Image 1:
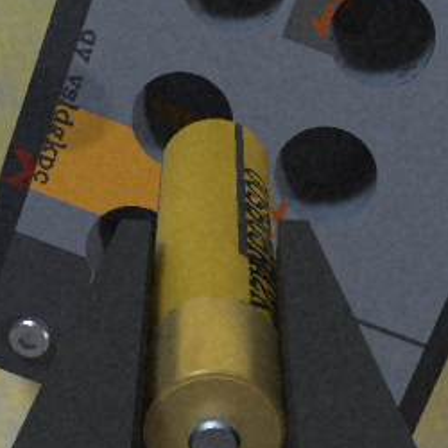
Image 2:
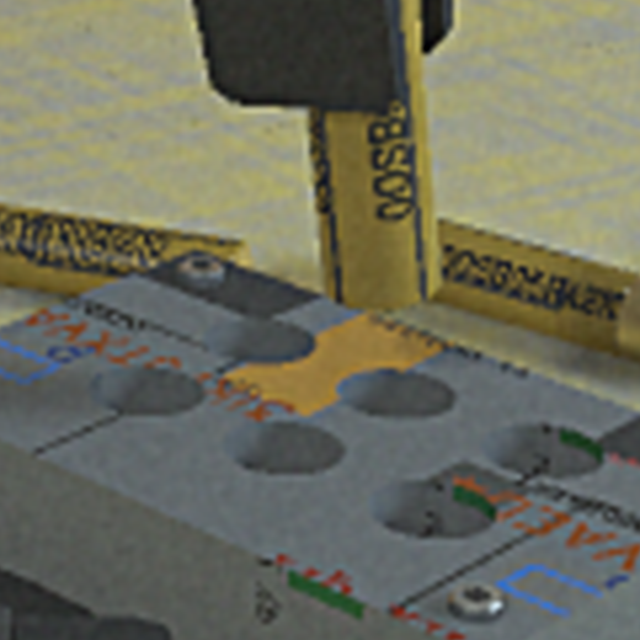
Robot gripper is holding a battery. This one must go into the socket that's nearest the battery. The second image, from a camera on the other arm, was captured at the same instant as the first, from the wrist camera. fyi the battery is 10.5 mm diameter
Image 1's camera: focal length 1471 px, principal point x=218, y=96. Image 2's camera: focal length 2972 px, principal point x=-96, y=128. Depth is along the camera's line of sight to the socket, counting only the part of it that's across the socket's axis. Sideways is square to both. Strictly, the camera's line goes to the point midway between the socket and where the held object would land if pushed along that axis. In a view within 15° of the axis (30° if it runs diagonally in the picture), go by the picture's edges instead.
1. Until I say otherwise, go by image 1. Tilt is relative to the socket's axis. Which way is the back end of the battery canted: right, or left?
It's canted right.
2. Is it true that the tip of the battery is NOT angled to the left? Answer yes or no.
no
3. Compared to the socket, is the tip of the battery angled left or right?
Left.
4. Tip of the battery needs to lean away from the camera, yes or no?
Yes
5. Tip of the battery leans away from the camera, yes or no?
No
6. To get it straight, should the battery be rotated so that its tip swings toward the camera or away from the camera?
Away from the camera
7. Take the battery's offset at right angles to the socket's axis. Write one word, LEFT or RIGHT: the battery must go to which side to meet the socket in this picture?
LEFT
